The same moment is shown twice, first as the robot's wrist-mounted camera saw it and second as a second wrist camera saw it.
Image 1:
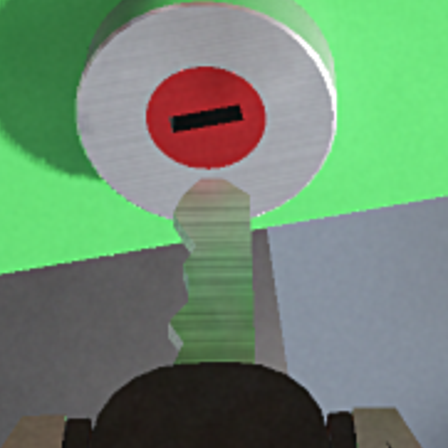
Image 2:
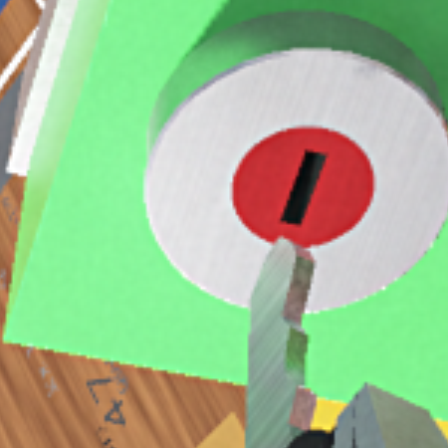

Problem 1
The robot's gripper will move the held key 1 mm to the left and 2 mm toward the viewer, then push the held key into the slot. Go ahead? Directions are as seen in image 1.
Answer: No. Tilt the held key's rear end 3.4 deg to the left and 2.1 deg toward the viewer, pivoting on its leading end. Roll it 13.5 deg anticlockwise, as seen from its rear end. Then make that move, and slide it straight in.
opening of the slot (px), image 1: [206, 118]
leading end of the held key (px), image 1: [211, 185]
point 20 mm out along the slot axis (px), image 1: [194, 225]
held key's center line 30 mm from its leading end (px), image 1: [210, 395]
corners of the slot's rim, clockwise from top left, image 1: [168, 117], [239, 104], [243, 120], [172, 132]
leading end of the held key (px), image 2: [282, 250]
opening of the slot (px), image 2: [303, 188]
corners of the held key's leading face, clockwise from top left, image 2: [280, 236], [298, 244], [284, 263], [266, 255]
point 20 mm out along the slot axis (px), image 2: [320, 322]
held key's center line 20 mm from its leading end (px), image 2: [281, 408]
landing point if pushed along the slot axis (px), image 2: [276, 188]
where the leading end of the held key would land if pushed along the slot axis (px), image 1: [216, 135]

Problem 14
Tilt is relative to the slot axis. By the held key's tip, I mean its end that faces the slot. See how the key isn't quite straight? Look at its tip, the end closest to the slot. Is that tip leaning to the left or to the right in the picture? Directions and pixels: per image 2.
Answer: Right
